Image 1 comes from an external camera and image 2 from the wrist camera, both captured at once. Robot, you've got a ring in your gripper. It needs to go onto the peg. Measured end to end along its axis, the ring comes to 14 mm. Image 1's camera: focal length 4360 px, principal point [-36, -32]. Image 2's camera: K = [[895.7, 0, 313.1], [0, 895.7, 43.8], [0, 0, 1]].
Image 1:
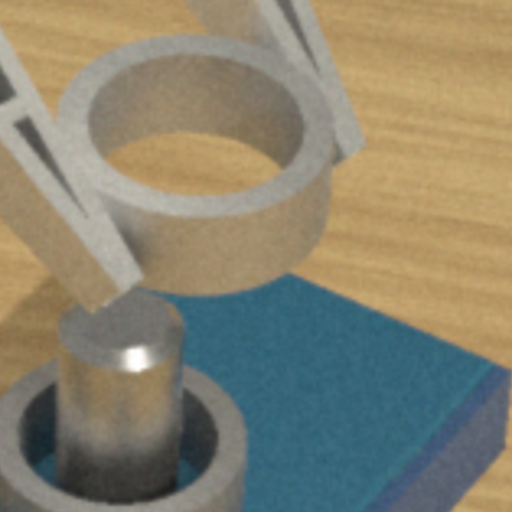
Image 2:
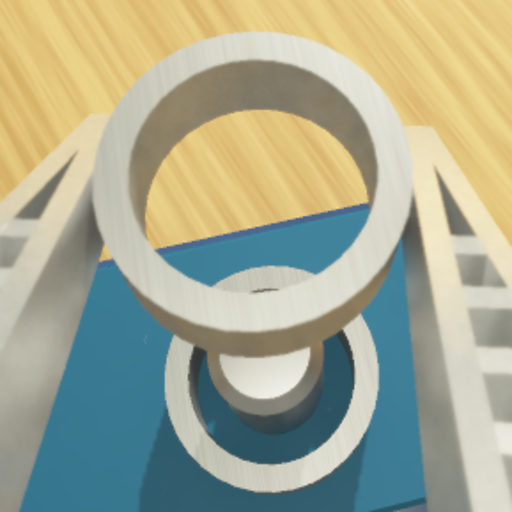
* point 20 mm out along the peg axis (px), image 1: [125, 204]
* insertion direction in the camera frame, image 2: [0.01, 0.47, 0.88]
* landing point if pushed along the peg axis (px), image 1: [183, 363]
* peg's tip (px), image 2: [264, 350]
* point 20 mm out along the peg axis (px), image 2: [256, 323]
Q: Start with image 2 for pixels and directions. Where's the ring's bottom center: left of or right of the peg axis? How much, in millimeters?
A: 0 mm
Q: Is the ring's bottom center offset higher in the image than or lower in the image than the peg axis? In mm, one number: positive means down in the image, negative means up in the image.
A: -12
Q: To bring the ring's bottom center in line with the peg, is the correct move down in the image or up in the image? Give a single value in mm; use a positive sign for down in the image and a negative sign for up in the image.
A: 12
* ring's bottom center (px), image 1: [191, 203]
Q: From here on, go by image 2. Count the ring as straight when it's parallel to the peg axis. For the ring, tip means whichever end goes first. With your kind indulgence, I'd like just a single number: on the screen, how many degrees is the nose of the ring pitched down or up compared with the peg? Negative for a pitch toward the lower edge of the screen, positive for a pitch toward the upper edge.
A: -2°
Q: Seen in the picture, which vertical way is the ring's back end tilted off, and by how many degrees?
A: Up, 2°
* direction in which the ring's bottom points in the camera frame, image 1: [-0.01, 0.78, 0.63]
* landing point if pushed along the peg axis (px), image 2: [268, 266]
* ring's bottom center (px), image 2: [257, 210]
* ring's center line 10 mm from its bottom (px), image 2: [254, 180]
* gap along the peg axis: 28 mm
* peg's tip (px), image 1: [121, 317]
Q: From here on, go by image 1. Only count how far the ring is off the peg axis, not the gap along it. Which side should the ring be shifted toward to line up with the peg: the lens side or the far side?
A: the far side
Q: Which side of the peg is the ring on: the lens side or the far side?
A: the lens side
